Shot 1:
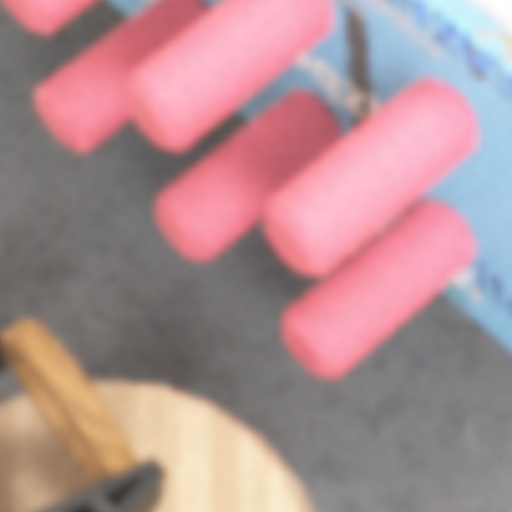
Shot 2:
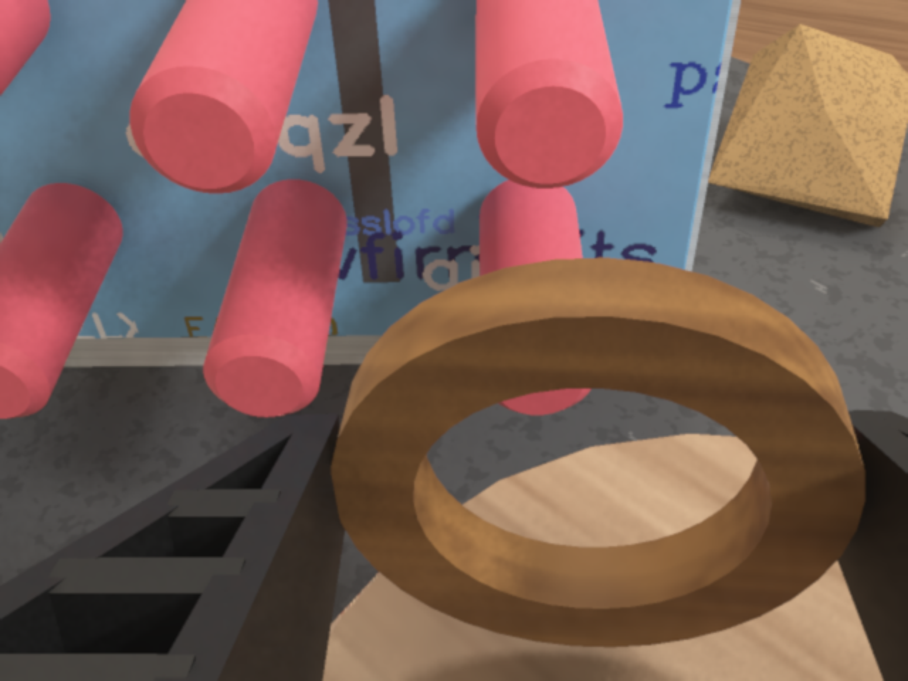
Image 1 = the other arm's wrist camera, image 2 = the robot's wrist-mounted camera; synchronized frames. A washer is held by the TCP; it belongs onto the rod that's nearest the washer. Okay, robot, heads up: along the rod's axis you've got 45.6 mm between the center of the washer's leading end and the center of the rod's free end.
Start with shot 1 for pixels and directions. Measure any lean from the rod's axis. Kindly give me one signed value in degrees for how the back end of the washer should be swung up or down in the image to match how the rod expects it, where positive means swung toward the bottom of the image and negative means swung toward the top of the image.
+4°

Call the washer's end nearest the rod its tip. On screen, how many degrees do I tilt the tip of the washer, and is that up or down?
4°, up

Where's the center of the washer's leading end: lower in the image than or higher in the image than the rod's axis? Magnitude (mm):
Higher, 1.2 mm

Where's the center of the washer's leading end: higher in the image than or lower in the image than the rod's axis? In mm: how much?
Higher, 1.2 mm

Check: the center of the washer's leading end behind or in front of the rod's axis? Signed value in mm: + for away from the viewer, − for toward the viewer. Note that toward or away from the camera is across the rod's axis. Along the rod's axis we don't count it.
-2.0

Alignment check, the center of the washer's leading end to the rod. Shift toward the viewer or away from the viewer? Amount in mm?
Away, 2.0 mm

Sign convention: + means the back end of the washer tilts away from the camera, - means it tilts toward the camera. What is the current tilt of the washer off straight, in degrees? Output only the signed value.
+2

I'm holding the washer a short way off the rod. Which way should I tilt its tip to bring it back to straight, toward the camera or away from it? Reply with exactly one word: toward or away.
away

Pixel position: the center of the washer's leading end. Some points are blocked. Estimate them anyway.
(86, 402)

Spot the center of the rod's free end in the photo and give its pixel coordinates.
(287, 245)

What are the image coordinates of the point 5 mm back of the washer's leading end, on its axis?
(61, 419)

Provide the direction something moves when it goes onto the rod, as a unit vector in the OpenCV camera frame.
[0.72, -0.65, 0.24]

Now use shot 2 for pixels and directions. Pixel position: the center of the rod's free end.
(550, 136)

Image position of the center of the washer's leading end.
(587, 449)

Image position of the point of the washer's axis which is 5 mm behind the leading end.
(587, 507)

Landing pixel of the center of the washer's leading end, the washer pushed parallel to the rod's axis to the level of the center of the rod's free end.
(550, 117)

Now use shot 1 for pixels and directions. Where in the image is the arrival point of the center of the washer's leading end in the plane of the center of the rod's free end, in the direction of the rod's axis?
(286, 237)

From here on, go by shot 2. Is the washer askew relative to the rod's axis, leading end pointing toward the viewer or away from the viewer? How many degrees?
Away, 1°

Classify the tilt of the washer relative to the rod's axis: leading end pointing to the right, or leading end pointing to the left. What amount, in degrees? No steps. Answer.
Right, 5°

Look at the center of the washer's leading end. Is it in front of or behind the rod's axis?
In front
